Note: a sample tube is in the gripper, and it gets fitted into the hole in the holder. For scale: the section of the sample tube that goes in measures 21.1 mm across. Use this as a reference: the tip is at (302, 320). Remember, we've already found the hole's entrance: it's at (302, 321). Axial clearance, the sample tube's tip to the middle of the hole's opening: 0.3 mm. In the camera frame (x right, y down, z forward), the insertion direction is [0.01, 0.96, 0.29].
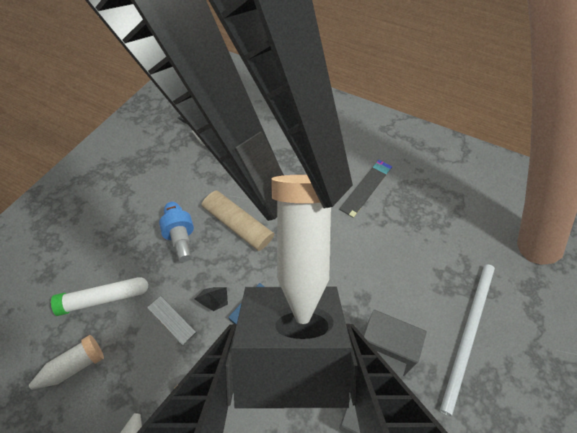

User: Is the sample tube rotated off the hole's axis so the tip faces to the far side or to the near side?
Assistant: near side
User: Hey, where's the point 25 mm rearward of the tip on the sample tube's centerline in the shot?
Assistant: (303, 263)
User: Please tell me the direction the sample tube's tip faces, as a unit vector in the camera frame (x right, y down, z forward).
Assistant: [0.00, 0.98, 0.22]
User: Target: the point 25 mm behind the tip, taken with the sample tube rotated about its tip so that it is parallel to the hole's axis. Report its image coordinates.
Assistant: (303, 265)
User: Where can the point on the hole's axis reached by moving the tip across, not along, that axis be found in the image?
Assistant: (302, 320)
